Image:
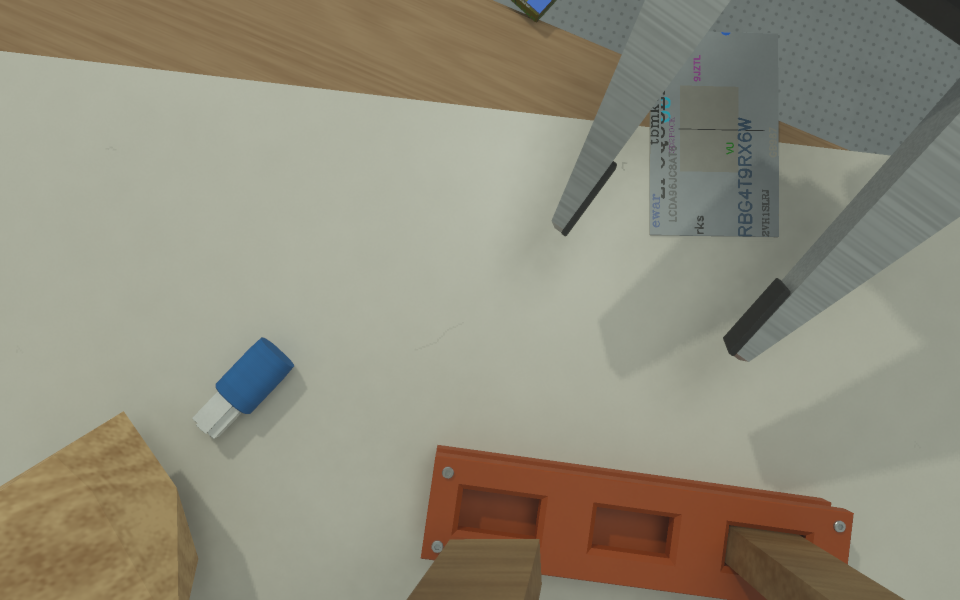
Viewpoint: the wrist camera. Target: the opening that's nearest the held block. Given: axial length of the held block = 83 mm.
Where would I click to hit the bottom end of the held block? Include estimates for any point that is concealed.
(495, 561)

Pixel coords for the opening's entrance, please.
(499, 516)

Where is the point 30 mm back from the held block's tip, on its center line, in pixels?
(480, 596)

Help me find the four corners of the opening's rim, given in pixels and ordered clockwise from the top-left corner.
(463, 489), (542, 500), (536, 542), (457, 531)

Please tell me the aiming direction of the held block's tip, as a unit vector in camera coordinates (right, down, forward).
[0.16, 0.07, 0.99]

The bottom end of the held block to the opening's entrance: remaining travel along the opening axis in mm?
42.5 mm

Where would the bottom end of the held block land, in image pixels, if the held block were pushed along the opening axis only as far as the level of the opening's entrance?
(489, 522)

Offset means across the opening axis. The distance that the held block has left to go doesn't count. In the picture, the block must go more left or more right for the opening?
More right

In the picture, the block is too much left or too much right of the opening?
Too much left

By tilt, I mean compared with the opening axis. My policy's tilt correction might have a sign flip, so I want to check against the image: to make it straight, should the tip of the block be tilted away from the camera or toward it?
The tip should be tilted toward the camera.

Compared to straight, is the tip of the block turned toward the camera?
No

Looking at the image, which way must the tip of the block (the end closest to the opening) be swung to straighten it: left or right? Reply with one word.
left

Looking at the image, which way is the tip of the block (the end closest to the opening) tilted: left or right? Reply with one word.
right

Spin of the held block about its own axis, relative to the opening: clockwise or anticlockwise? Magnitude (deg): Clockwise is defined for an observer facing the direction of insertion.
Anticlockwise, 11°

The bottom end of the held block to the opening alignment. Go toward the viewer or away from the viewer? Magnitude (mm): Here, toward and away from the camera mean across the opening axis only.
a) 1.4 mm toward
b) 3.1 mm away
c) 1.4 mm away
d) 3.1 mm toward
a

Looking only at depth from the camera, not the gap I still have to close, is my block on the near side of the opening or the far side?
It's on the far side.
